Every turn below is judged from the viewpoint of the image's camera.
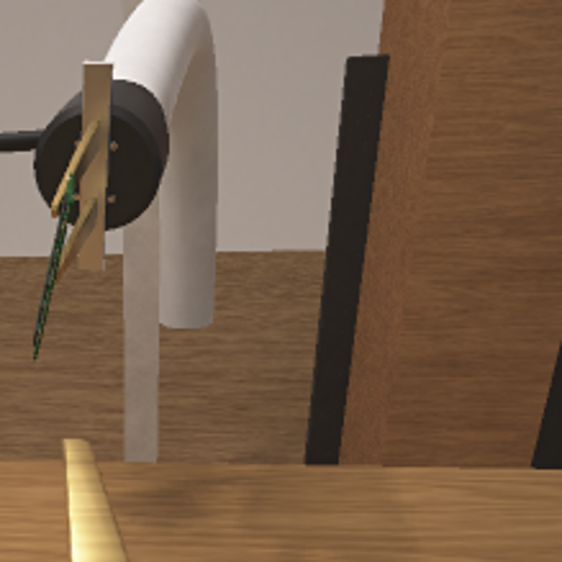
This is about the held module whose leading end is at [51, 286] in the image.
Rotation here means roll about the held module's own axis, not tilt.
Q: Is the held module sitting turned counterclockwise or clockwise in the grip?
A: Clockwise
